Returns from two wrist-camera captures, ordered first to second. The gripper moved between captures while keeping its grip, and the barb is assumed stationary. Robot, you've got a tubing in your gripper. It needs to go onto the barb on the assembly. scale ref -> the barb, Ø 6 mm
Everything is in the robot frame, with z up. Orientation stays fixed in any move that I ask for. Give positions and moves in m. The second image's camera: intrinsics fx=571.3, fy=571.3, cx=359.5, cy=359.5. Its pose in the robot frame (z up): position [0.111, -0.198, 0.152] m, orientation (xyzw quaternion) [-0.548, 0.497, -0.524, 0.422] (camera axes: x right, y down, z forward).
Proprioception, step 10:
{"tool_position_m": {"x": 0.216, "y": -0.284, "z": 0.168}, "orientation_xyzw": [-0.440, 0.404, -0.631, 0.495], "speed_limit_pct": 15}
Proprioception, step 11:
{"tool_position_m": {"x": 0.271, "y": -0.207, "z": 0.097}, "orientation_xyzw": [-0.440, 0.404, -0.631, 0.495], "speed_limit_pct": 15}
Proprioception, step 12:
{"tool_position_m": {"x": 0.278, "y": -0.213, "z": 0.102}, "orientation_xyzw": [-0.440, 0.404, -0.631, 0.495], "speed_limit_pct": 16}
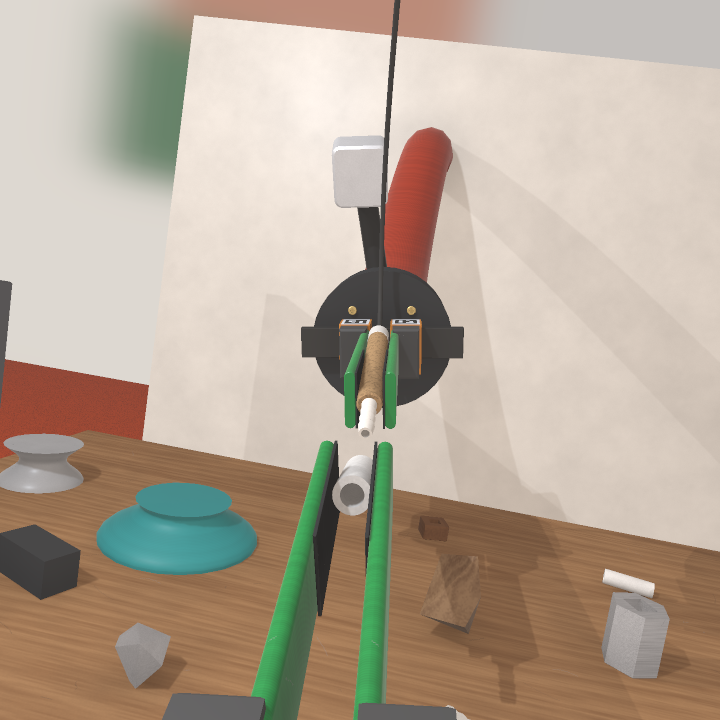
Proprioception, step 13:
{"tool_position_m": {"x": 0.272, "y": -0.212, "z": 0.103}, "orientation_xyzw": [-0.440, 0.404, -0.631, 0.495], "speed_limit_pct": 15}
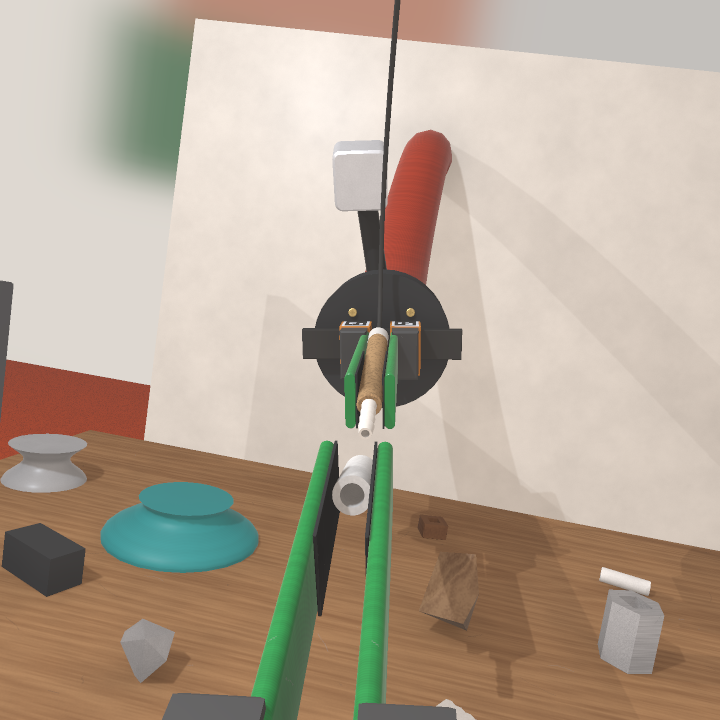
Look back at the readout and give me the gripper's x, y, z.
{"x": 0.272, "y": -0.212, "z": 0.103}
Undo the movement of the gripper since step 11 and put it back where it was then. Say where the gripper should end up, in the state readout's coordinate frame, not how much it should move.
{"x": 0.271, "y": -0.207, "z": 0.097}
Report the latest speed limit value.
15%
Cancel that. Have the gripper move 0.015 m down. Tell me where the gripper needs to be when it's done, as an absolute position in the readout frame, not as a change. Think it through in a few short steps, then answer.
Now at {"x": 0.272, "y": -0.212, "z": 0.103}
Move by {"x": 0.000, "y": 0.000, "z": -0.015}
x: 0.272 + 0.000 = 0.272
y: -0.212 + 0.000 = -0.212
z: 0.103 - 0.015 = 0.088
Final answer: {"x": 0.272, "y": -0.212, "z": 0.088}
